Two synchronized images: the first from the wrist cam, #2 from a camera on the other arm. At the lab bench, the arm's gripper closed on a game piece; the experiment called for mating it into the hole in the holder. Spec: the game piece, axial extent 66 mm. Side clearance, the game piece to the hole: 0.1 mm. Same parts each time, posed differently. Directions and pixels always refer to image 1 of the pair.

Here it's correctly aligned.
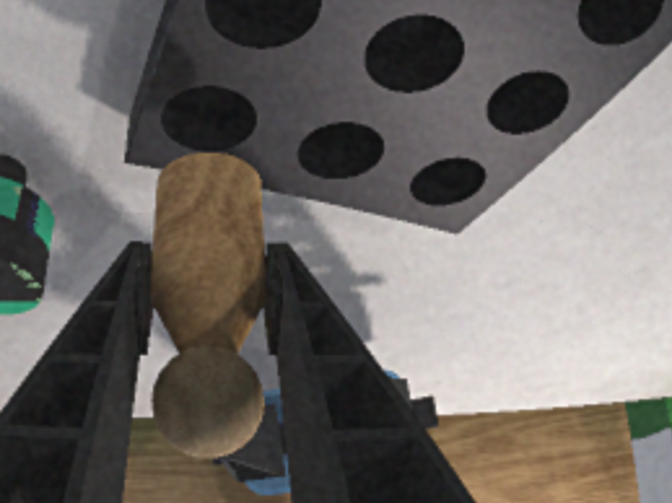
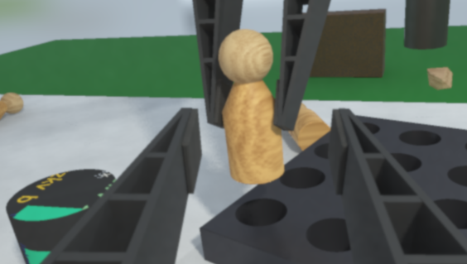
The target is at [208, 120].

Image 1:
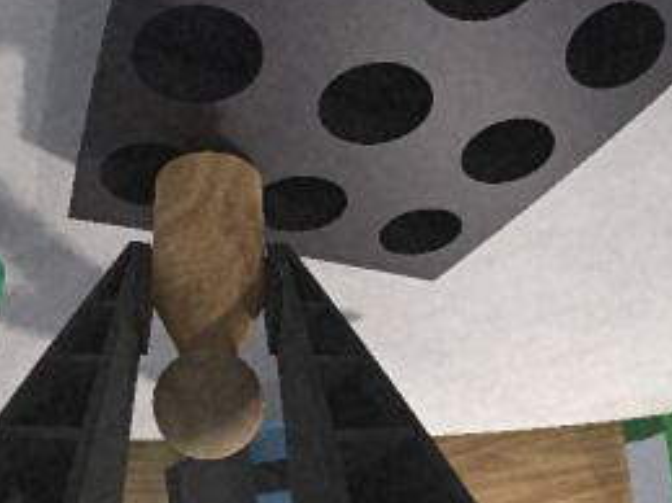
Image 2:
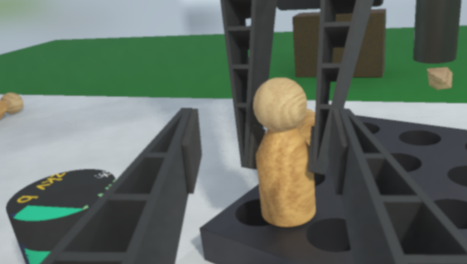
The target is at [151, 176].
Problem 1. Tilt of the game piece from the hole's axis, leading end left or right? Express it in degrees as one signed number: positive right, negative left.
-0.3
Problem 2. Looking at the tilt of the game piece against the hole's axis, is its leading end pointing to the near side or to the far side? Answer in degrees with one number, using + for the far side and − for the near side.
-2.0

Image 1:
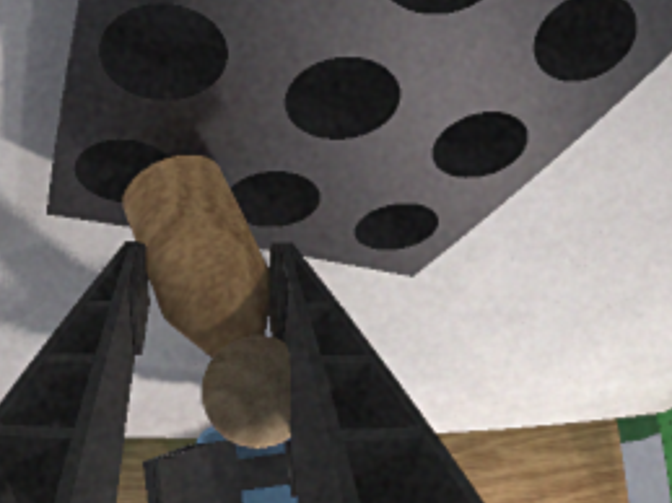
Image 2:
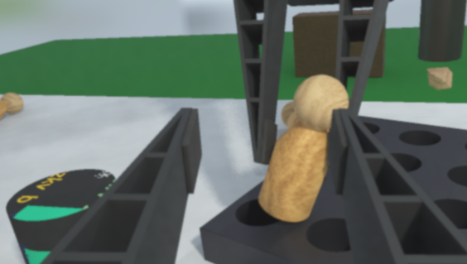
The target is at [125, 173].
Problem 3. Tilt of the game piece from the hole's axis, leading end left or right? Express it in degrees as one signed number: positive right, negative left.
-20.0
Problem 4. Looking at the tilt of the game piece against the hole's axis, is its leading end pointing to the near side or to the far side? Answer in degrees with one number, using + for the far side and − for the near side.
4.1

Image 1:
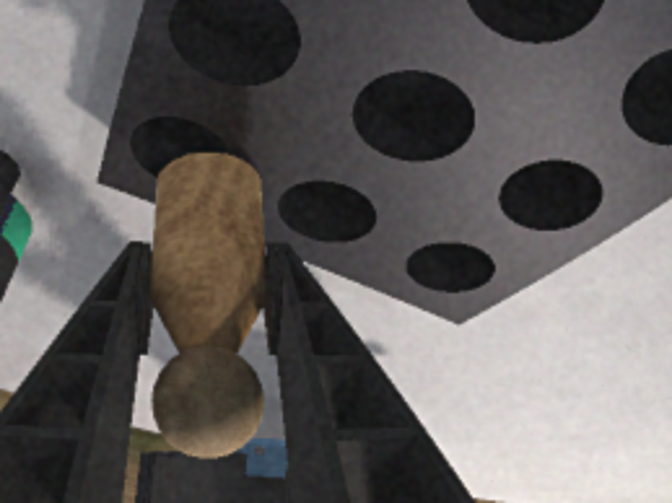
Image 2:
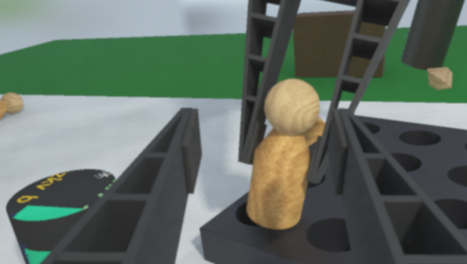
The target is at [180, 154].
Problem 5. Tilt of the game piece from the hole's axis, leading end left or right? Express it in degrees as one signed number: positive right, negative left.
-13.2
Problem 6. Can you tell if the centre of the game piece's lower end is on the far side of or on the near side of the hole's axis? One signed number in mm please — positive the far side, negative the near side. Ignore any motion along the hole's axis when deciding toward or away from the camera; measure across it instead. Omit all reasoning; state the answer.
3
